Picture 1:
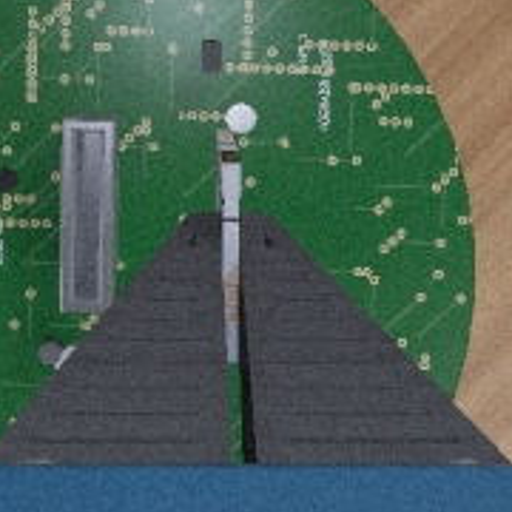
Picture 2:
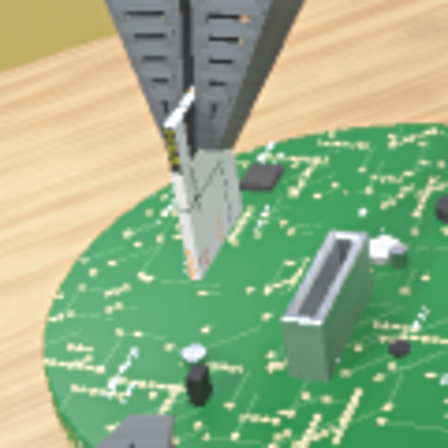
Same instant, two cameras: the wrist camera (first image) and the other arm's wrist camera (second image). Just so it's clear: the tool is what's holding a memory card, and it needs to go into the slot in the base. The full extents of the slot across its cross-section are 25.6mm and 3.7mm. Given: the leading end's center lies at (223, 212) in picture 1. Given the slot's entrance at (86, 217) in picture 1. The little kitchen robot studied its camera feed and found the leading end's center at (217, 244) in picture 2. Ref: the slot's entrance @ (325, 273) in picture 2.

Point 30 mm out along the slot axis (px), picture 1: (65, 265)
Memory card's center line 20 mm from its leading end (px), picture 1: (227, 242)
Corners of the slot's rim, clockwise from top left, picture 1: (75, 132), (100, 133), (97, 301), (73, 300)
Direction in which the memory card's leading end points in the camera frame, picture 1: [0.00, -0.16, 0.99]
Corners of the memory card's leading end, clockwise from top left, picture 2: (232, 209), (242, 210), (200, 281), (190, 280)
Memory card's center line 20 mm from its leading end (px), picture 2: (202, 152)
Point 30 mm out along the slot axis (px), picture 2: (309, 134)
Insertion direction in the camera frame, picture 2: [0.10, 0.78, 0.62]
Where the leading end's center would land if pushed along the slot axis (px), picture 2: (221, 271)
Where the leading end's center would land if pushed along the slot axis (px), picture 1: (222, 204)
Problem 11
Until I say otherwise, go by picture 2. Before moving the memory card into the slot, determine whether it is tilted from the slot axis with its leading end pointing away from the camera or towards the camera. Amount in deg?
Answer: 0°
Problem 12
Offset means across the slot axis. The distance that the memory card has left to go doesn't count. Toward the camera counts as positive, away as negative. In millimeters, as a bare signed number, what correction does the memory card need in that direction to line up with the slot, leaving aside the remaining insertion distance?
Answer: 5.8
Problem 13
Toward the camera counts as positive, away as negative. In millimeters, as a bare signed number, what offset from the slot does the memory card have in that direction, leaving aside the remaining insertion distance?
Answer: -5.8
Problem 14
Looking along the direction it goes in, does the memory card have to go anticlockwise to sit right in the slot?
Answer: No
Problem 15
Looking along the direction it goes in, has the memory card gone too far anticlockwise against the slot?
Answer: Yes
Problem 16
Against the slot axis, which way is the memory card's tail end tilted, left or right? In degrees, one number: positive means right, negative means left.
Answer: 0
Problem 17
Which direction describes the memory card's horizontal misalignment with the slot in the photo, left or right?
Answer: Left
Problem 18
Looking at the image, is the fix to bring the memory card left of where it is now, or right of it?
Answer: The fix is to bring it right.
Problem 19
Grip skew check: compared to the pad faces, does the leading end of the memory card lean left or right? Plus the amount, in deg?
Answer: 0°
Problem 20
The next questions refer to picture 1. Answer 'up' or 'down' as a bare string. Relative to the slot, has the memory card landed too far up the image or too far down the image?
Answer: up
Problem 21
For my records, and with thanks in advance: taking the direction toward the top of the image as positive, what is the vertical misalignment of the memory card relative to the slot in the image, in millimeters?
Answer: +2.1 mm
